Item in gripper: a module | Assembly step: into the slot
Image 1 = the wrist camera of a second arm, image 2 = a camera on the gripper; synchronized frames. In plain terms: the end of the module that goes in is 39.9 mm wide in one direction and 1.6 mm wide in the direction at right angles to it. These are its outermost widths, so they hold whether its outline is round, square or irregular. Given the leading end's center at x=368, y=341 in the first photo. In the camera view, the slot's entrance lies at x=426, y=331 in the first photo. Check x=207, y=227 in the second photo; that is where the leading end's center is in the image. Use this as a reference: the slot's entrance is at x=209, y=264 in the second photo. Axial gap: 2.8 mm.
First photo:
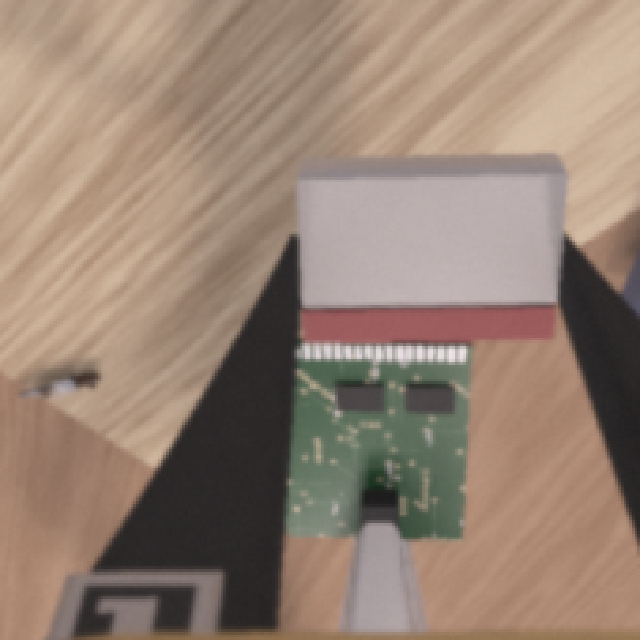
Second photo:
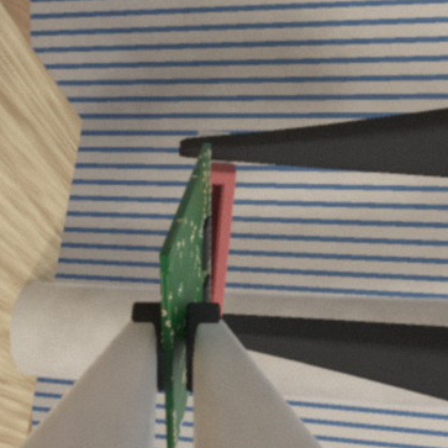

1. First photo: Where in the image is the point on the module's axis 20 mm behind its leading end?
x=371, y=417

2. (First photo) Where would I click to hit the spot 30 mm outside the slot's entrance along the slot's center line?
x=423, y=458

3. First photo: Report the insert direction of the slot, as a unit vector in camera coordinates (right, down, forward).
[-0.03, -0.85, -0.52]

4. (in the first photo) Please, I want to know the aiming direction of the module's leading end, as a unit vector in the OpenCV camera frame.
[-0.05, -0.77, -0.63]

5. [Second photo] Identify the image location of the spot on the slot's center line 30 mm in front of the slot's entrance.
x=213, y=327

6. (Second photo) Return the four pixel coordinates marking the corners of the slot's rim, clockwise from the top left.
x=212, y=184, x=222, y=185, x=208, y=336, x=199, y=335

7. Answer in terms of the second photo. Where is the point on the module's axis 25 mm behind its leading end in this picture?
x=193, y=276

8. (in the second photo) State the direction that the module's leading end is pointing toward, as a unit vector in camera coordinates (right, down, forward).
[0.15, -0.51, 0.85]

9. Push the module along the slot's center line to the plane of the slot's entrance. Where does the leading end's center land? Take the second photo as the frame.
x=207, y=222

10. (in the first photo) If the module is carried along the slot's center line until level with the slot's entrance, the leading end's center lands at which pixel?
x=368, y=329

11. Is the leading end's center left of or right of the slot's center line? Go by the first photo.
Left

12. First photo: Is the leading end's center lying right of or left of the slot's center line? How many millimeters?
11.1 mm left

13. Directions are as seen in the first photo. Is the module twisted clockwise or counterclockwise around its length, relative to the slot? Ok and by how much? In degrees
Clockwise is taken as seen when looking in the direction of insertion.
5 degrees counterclockwise

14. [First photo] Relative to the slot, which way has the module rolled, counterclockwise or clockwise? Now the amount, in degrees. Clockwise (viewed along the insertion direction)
5 degrees counterclockwise

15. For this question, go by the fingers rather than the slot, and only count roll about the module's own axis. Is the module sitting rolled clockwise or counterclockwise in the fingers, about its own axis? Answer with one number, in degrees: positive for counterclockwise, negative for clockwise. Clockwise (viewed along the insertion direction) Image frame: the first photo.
1

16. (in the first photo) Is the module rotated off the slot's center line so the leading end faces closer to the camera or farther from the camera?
Closer

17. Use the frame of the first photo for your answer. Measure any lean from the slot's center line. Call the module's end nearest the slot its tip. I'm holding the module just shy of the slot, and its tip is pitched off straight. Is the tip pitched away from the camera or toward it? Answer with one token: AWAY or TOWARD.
TOWARD

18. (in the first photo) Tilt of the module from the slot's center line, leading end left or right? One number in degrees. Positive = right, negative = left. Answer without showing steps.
-1

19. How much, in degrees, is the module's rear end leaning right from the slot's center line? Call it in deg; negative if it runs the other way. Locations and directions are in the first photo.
1

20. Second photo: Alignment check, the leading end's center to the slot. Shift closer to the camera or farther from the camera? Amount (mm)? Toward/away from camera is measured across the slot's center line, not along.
11.1 mm farther

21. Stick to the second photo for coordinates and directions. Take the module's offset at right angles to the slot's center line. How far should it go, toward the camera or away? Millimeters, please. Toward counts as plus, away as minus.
-11.1 mm
